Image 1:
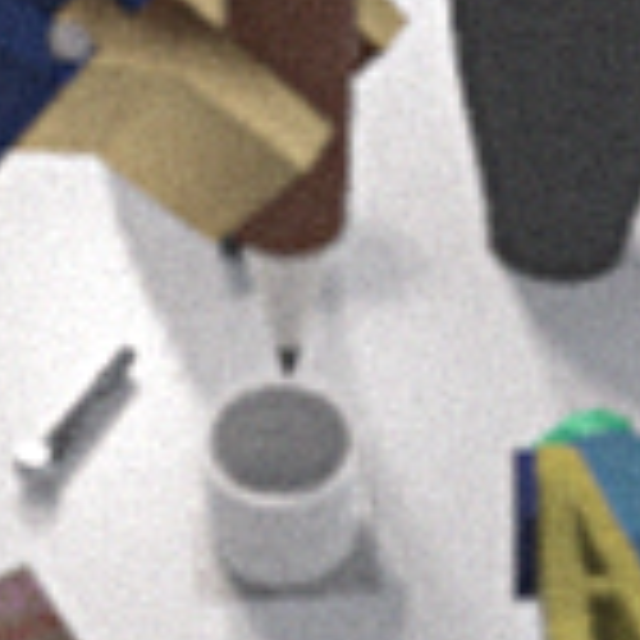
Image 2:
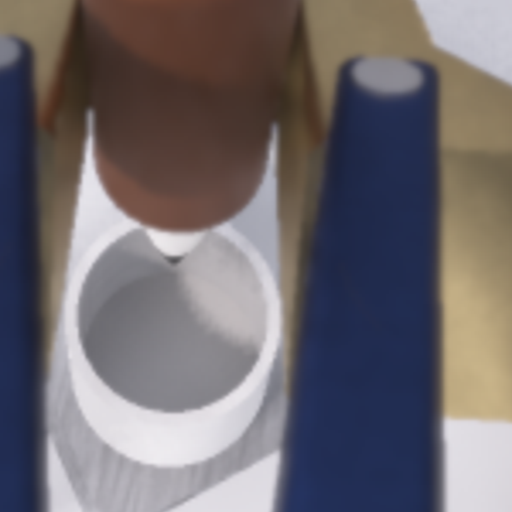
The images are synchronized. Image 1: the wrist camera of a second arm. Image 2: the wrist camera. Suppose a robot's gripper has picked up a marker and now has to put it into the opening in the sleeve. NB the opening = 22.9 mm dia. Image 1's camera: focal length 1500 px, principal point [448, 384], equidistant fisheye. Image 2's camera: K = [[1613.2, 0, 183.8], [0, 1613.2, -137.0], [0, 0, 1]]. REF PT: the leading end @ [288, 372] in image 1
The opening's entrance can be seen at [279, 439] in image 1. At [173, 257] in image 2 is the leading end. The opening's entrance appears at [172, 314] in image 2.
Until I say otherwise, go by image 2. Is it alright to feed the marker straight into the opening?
Yes. It's lined up and straight, so push it straight in.
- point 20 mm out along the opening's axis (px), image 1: [278, 357]
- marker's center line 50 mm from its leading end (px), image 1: [288, 118]
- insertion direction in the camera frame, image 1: [-0.08, 0.64, 0.77]
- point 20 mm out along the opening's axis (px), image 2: [175, 262]
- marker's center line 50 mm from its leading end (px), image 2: [185, 72]
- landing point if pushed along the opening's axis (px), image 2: [171, 301]
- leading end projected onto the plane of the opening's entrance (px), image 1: [288, 441]

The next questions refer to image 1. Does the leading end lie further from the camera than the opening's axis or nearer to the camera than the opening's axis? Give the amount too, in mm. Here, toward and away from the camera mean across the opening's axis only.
nearer, 0.4 mm
